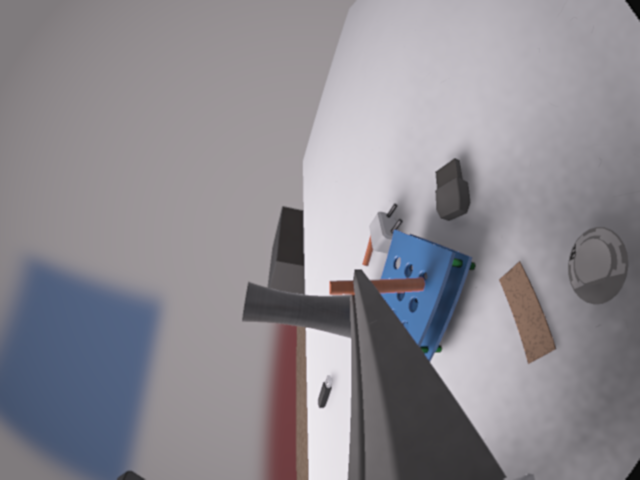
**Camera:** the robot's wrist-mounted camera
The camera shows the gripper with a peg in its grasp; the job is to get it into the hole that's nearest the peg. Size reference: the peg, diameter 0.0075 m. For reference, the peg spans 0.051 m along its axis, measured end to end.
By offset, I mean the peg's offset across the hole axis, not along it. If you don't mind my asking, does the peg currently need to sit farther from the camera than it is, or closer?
farther

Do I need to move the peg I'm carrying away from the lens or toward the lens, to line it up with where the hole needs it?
I need to move it away from the lens.

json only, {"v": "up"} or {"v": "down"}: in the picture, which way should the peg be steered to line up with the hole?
{"v": "up"}

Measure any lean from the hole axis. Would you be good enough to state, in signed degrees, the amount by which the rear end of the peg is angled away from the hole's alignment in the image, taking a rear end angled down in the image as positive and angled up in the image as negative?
+10°

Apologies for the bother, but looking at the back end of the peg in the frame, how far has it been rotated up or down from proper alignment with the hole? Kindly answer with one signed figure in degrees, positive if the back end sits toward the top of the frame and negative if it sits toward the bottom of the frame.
-10°

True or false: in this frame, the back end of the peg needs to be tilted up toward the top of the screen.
True

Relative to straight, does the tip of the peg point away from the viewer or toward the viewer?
toward

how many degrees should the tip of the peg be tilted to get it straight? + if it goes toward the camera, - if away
-11°

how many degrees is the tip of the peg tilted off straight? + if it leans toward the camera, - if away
+11°
